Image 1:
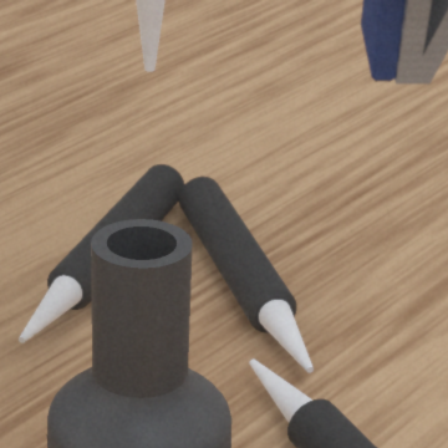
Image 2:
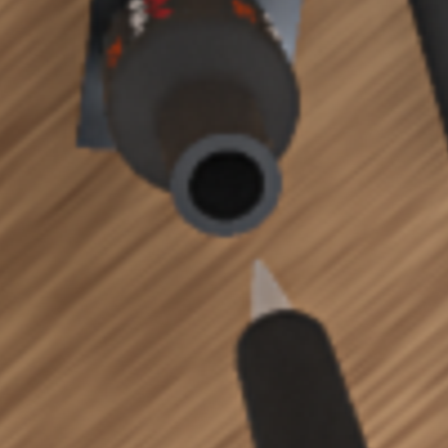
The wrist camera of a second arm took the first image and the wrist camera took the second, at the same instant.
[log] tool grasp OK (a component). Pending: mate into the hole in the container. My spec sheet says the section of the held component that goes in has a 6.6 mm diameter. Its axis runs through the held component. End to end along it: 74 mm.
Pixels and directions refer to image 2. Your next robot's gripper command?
It's lined up and straight, so slide it straight in.
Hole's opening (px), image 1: [141, 242]
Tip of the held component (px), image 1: [149, 69]
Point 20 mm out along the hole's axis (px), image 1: [143, 109]
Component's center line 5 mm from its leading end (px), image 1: [150, 32]
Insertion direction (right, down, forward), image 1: [-0.01, 0.83, 0.55]
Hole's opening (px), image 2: [226, 185]
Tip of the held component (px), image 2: [258, 265]
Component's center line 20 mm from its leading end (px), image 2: [281, 346]
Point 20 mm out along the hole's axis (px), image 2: [245, 249]
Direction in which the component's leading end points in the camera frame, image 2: [-0.17, -0.37, 0.91]
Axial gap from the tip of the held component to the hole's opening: 25.4 mm
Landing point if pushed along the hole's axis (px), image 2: [233, 182]
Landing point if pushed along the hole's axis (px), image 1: [147, 241]
